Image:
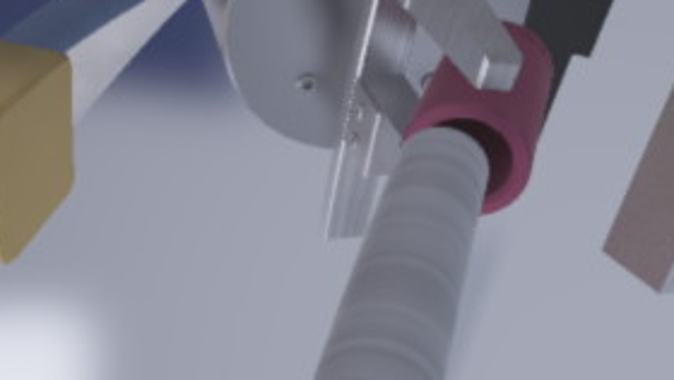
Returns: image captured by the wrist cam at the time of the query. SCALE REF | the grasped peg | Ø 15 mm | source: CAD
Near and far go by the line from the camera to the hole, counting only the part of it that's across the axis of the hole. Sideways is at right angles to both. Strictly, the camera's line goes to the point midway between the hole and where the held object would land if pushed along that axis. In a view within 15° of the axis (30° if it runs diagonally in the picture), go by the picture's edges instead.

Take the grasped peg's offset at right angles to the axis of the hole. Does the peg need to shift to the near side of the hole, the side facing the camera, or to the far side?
far
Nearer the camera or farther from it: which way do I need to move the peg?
Farther from it.
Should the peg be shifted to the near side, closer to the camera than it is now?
No
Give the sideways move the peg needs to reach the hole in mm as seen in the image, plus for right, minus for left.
+3.3 mm
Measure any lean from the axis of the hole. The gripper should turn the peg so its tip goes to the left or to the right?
So the tip goes to the right.
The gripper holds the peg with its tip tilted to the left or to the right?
The tip is tilted to the left.
